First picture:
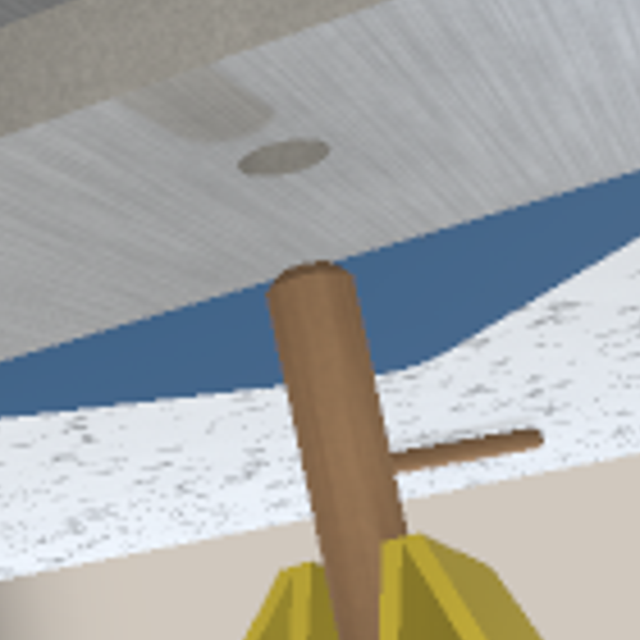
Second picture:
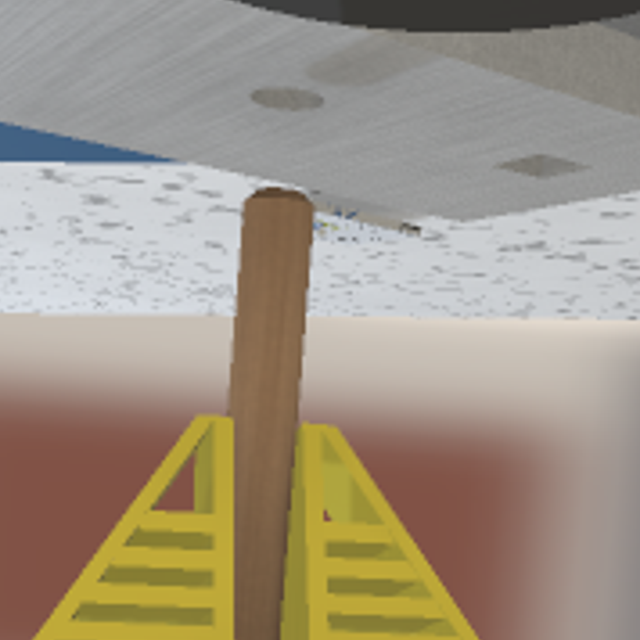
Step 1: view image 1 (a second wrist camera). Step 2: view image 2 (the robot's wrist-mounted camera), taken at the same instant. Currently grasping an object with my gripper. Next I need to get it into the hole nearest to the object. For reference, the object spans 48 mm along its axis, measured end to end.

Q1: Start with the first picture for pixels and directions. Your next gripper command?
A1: It's lined up and straight, so push it straight in.
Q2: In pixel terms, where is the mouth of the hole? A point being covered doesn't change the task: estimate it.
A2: (284, 158)
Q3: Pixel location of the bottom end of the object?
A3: (306, 271)
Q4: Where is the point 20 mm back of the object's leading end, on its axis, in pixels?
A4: (364, 542)
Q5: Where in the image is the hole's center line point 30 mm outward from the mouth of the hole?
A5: (370, 564)
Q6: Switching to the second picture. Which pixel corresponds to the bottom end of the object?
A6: (280, 192)
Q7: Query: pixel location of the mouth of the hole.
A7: (287, 99)
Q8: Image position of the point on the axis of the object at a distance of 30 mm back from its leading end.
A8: (254, 522)
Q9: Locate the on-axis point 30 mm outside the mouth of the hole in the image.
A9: (260, 431)
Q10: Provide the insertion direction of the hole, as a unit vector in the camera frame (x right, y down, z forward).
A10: [0.08, -1.00, -0.05]
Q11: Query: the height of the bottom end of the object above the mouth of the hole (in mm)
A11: 8 mm
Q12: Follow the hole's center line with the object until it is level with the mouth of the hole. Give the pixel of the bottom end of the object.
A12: (287, 98)
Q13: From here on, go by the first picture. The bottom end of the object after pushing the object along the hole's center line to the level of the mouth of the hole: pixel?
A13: (282, 158)
